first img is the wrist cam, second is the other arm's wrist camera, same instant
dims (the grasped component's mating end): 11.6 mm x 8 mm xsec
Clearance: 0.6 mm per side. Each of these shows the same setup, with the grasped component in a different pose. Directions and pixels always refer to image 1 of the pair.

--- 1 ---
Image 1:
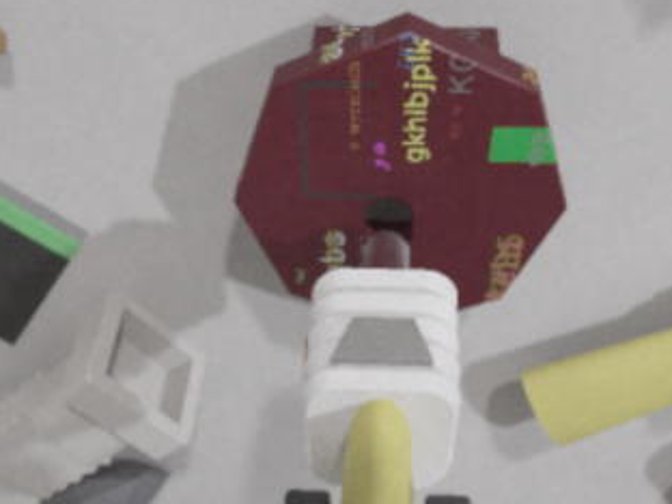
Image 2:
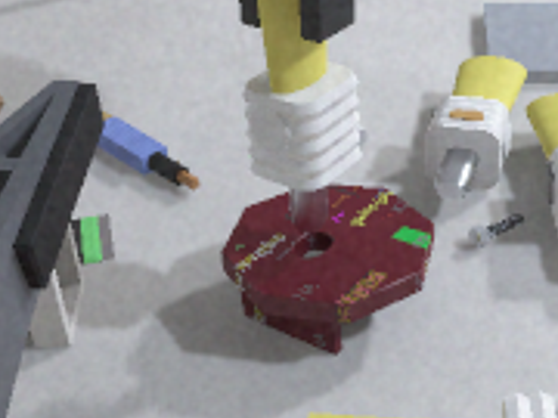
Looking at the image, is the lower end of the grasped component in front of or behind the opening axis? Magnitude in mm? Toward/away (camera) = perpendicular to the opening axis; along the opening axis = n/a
0.0 mm

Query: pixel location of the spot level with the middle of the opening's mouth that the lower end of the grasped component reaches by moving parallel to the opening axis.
(387, 228)

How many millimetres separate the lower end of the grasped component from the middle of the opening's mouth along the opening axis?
6.4 mm

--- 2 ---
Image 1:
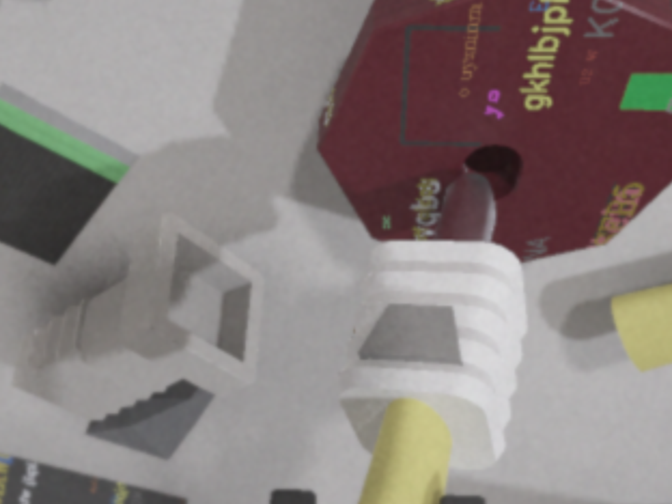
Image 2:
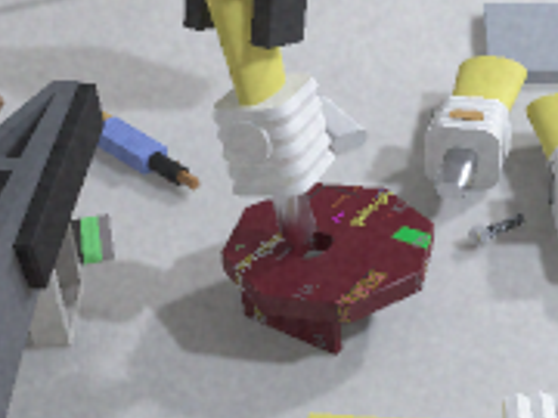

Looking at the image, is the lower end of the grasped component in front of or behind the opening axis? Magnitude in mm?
1.4 mm behind

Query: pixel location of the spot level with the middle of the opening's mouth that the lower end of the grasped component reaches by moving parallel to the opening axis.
(473, 184)

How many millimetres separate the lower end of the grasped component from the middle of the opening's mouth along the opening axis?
1.8 mm

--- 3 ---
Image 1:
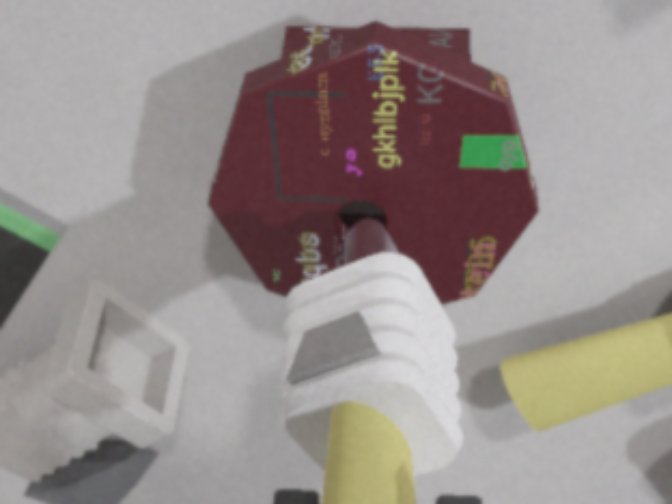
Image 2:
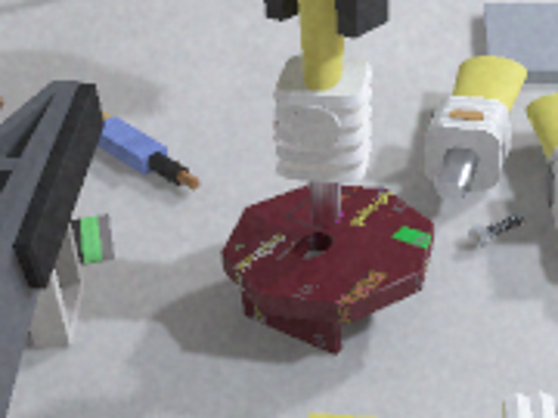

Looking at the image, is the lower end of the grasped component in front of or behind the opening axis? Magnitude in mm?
3.9 mm in front

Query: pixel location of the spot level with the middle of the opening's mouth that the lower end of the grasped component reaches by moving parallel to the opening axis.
(372, 213)

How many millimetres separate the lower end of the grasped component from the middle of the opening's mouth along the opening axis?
6.5 mm

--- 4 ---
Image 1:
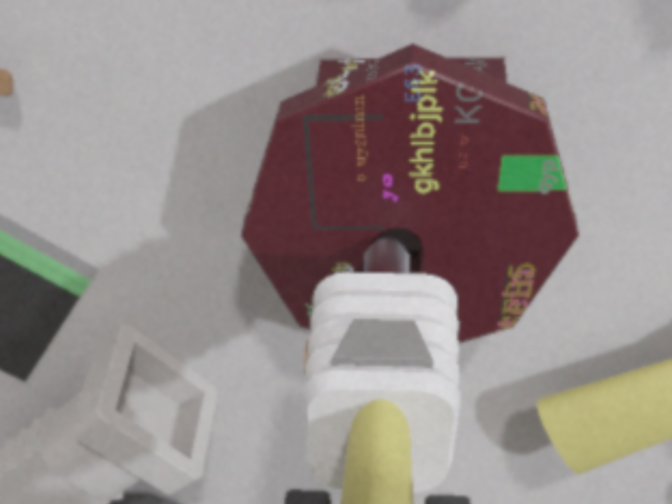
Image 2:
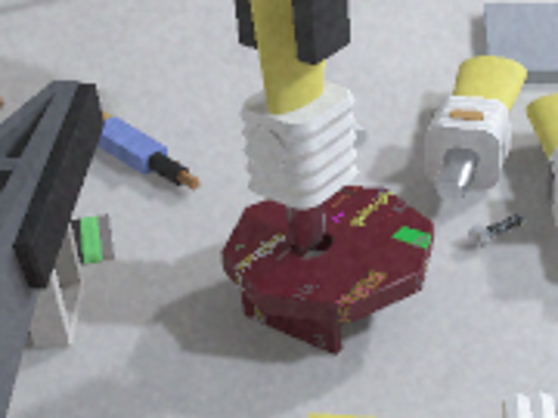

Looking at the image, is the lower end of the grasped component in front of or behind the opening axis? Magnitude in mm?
0.4 mm in front

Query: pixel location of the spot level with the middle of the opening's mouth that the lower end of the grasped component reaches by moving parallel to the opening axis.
(386, 257)

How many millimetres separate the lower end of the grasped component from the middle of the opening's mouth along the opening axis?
0.2 mm

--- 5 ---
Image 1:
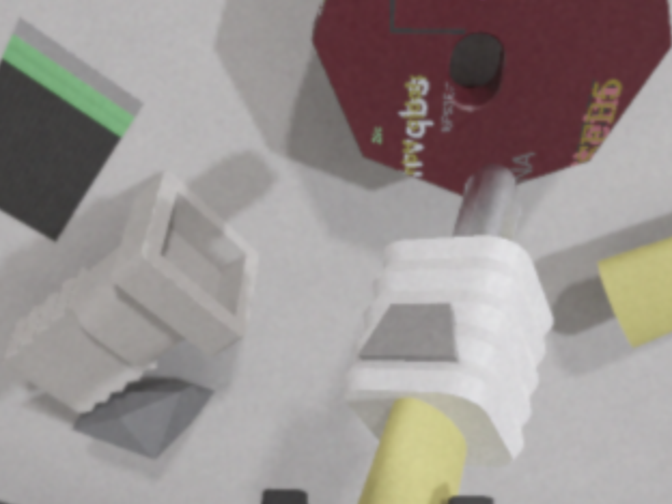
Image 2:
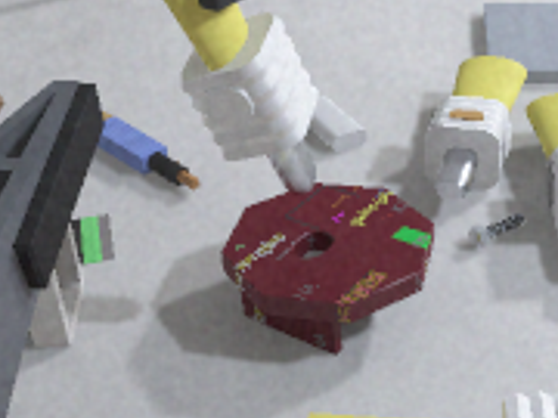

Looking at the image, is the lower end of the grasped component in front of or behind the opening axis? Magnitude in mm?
5.9 mm behind

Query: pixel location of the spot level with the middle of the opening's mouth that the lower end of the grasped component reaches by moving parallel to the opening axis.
(490, 102)

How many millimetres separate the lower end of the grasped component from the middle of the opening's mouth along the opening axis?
24.0 mm
